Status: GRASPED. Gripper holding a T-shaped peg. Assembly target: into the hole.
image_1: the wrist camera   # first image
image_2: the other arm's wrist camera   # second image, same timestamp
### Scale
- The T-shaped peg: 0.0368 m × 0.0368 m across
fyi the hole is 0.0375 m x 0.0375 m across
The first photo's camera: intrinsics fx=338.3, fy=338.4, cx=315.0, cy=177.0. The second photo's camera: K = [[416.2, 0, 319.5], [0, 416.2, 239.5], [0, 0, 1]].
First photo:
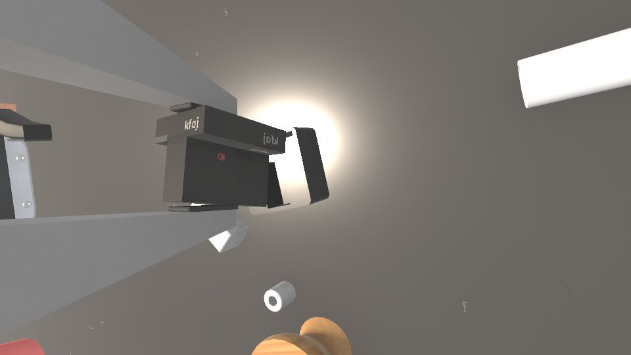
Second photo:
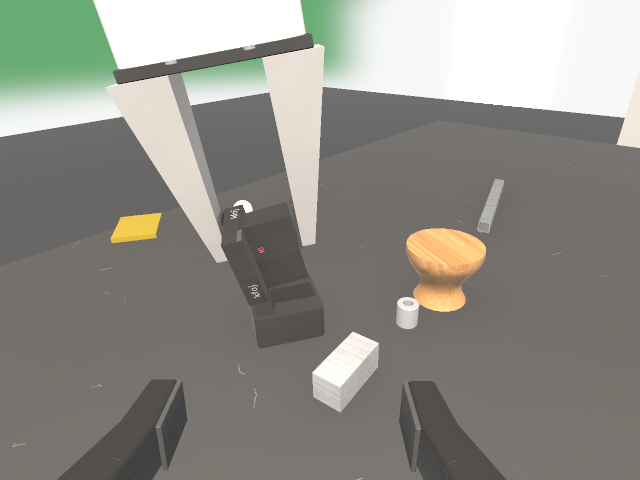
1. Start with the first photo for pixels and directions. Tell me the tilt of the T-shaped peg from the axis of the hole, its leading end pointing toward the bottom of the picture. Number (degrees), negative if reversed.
13
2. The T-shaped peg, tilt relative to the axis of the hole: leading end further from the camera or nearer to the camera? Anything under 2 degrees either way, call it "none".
nearer
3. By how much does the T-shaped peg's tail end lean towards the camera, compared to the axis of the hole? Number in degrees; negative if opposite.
-8
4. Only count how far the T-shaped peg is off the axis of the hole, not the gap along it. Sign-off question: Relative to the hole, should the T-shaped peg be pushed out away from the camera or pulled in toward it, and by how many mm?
Out away from the camera, 1.1 mm
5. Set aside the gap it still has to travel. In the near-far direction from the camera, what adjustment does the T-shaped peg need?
Move it farther from the camera.
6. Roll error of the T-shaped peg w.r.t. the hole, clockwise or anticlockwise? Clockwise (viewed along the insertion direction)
clockwise
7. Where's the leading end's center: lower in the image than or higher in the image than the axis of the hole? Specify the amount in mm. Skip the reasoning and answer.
higher, 2.1 mm
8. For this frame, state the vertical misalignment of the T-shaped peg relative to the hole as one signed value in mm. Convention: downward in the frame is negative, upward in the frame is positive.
+2.1 mm
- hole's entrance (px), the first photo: (271, 173)
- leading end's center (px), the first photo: (258, 170)
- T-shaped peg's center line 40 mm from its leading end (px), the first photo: (187, 158)
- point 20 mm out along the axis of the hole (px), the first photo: (247, 176)
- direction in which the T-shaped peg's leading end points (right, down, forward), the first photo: [0.61, 0.11, 0.78]
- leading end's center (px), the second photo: (278, 277)
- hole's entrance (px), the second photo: (283, 294)
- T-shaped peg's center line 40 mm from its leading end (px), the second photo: (258, 225)
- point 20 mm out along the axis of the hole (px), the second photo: (281, 266)
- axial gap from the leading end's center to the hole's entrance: 12.2 mm
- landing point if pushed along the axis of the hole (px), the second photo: (279, 293)
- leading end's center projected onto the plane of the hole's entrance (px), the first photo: (272, 169)
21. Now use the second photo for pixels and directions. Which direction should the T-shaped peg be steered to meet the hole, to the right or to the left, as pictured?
It should be steered to the right.
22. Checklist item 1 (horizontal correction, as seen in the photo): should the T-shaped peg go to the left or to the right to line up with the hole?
Right
